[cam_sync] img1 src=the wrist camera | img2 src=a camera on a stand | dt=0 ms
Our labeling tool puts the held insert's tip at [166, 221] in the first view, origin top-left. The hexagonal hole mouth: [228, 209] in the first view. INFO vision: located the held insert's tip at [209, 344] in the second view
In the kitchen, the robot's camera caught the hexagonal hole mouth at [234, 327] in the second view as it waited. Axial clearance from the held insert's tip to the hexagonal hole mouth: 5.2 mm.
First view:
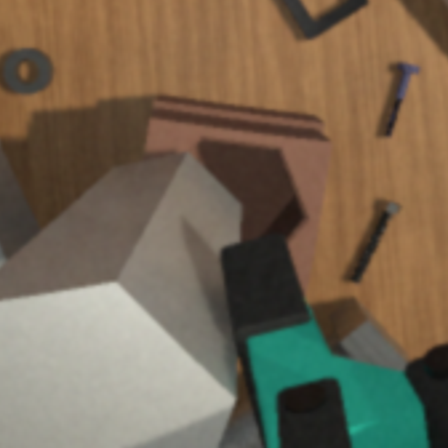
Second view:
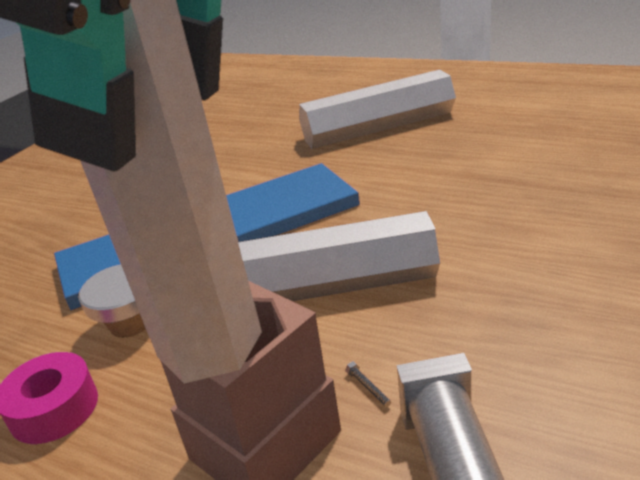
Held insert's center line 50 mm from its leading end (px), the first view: [143, 269]
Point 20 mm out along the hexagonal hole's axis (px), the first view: [229, 224]
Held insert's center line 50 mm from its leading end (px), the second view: [171, 227]
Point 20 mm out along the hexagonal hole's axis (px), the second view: [224, 285]
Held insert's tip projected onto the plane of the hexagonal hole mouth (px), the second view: [212, 354]
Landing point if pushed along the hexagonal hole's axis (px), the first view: [167, 217]

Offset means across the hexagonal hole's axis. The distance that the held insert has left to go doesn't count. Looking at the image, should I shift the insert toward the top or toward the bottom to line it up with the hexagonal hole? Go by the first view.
Shift it toward the top of the image.

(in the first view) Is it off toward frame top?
No

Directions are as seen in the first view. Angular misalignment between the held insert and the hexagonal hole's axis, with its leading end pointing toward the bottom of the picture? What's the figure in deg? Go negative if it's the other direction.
0

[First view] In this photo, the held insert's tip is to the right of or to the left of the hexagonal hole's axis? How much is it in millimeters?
Left, 15.4 mm

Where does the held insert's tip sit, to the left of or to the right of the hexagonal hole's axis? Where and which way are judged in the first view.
Left

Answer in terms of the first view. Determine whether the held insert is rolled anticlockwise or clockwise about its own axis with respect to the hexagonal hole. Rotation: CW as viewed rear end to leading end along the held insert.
Anticlockwise

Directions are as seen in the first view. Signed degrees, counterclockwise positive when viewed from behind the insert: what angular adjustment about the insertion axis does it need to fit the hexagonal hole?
-22

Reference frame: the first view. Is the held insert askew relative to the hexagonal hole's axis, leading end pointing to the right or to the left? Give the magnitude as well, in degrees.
Right, 1 degree

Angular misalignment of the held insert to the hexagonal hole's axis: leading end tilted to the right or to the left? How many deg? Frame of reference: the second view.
Right, 1 degree
